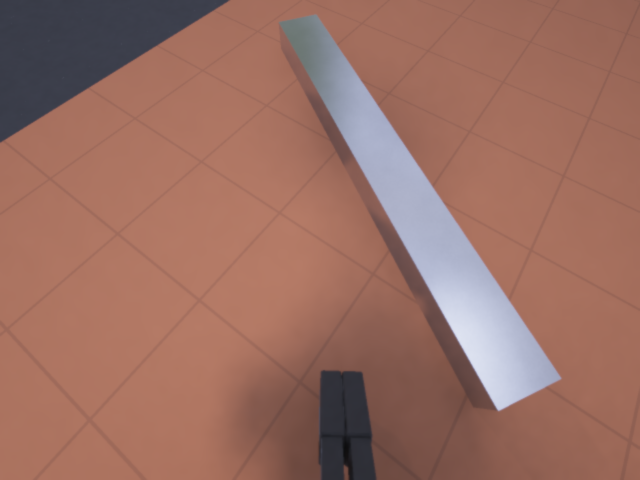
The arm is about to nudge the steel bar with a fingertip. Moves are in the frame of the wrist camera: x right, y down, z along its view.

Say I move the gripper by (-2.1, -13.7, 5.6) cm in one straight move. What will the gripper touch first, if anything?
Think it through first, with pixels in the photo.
Path of the gripper's tip: (340, 385) to (296, 97)
Height above the table: 1.0 cm to 1.9 cm
Nothing is in the way.
Answer: Nothing
